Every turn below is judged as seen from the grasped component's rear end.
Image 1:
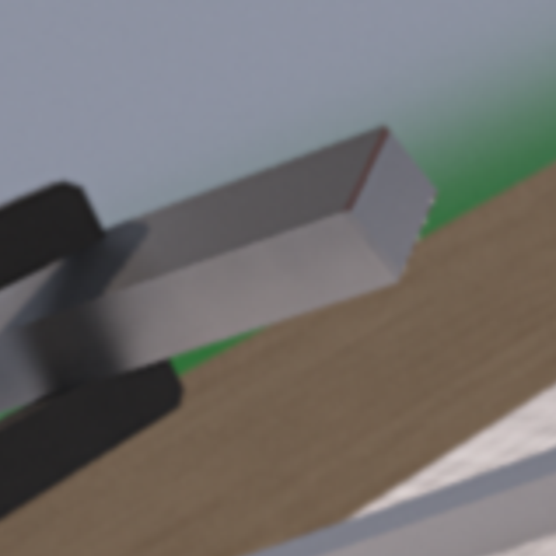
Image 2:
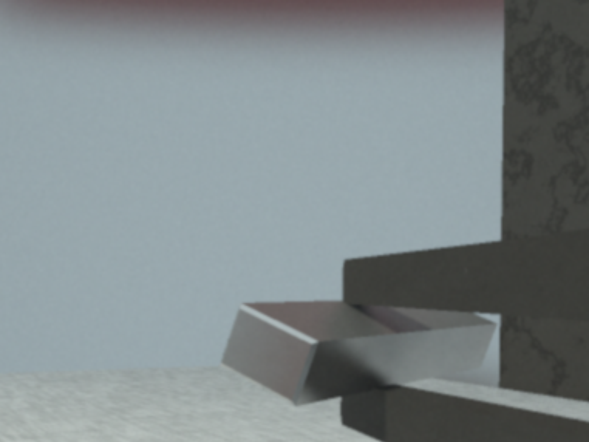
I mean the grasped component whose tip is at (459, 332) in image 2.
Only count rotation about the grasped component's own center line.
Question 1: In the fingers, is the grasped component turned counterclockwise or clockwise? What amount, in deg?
Clockwise, 21 degrees
